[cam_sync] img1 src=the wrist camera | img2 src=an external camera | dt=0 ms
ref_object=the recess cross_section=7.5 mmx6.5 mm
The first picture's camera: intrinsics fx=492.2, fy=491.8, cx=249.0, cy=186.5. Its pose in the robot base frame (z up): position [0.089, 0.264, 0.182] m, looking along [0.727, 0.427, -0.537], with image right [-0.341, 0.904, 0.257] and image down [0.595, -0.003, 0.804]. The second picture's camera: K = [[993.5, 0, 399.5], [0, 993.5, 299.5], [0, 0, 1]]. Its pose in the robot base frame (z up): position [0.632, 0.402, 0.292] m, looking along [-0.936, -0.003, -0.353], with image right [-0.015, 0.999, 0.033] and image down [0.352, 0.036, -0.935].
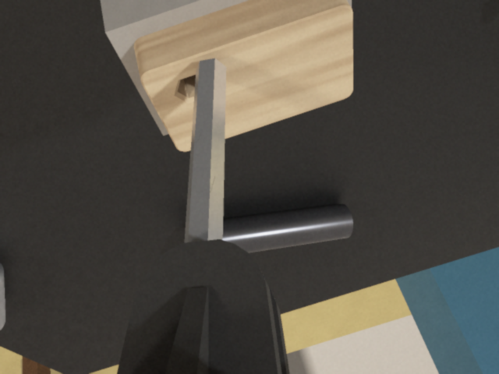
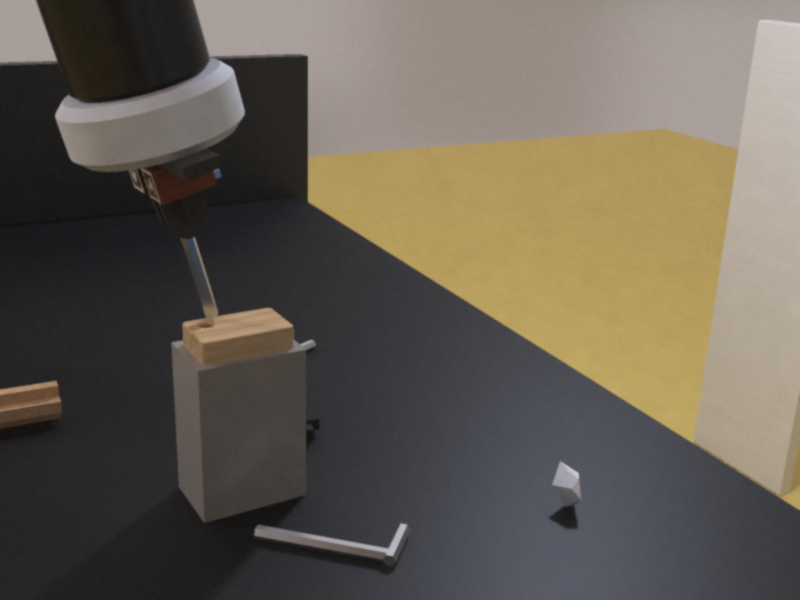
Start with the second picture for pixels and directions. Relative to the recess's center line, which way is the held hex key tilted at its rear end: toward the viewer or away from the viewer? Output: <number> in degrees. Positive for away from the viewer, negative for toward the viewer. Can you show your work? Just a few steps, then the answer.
Tip at x=212, y=315
30 mm back along its center line: x=195, y=263
If it were straight, that would be at x=210, y=260
The difference has a component of 1.1 px toward the viewer
At about 0.63 px/mm, that's 1.1 / 0.63 = 1.7 mm
Its rear end leans asin(1.7 / 30) = 3° that way, so its tip points away from the viewer
Final answer: -3
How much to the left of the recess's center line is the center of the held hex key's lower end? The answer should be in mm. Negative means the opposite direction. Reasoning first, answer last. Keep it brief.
Tip at x=212, y=315, recess at x=206, y=324
Gap along the axis ≈ 1.9 mm
Pushed straight in, it lands at x=212, y=319
Its miss has a component of 6.4 px to the right
Scale that way ≈ 1.98 px/mm
Offset = 6.4 / 1.98 = 3.2 mm
Final answer: -3.2
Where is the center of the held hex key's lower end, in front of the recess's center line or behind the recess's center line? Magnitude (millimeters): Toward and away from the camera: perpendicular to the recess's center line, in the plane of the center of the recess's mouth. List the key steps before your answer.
The second picture: tip at x=212, y=315, recess at x=206, y=324
The first picture: tip at x=211, y=68, recess at x=193, y=88
Let g be the gap along the axis, d the offset away from the second picture's camera, and s the offset to the right in the second picture
s ≈ 3.2 mm
In the second picture it looks 4.6 mm out along the axis: 0.93 g + 0.38 d = 4.6
In the first picture it looks -3.3 mm out along the axis: 0.71 g - 0.68 d + 0.18 s = -3.3
Solving: g = 1.8 mm, d = 7.6 mm
Final answer: Behind, 7.6 mm
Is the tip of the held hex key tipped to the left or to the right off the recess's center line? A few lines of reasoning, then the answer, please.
Tip at x=212, y=315
30 mm back along its center line: x=195, y=263
If it were straight, that would be at x=210, y=260
The difference has a component of 14.6 px to the left
At about 2.02 px/mm, that's 14.6 / 2.02 = 7.2 mm
Its rear end leans asin(7.2 / 30) = 14° that way, so its tip points to the right
Final answer: Right
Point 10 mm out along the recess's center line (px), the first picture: x=201, y=120
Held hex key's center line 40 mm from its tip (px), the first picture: x=203, y=228
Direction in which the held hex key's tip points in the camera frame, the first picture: [-0.01, -0.84, 0.54]
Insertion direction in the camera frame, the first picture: [-0.26, -0.80, 0.54]
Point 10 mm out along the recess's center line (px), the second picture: x=205, y=306
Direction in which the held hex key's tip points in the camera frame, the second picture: [0.19, 0.88, 0.44]
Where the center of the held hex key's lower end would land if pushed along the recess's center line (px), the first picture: x=209, y=62
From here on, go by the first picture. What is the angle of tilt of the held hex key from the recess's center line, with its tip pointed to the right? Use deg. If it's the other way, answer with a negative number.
+14
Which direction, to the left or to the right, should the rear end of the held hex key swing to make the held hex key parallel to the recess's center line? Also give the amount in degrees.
Right, 14°
